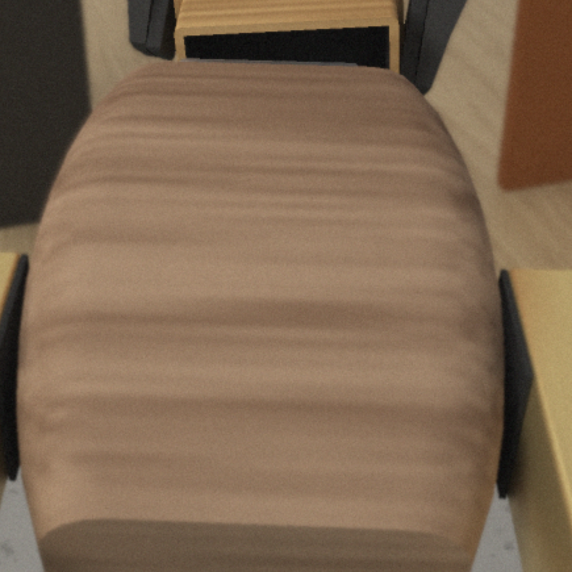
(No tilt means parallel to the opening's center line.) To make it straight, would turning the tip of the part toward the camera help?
No

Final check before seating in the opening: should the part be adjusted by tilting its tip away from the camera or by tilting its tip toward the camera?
It should be adjusted by tilting its tip 13.1° away from the camera.

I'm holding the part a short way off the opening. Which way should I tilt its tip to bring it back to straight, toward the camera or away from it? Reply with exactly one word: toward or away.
away

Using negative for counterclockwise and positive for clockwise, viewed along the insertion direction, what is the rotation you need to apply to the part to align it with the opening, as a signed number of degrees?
-5.6°

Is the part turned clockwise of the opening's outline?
Yes.

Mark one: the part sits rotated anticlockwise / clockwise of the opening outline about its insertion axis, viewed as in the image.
clockwise

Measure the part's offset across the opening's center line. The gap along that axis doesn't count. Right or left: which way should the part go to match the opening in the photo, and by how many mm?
Right, 2.6 mm

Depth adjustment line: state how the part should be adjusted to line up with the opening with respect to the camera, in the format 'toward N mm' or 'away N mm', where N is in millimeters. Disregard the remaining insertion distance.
toward 1.5 mm

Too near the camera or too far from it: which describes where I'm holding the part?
Too far from it.

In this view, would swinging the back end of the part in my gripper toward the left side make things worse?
No

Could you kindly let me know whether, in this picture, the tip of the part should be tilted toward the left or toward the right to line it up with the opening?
The tip should be tilted toward the right.

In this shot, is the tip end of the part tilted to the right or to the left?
It's tilted to the left.
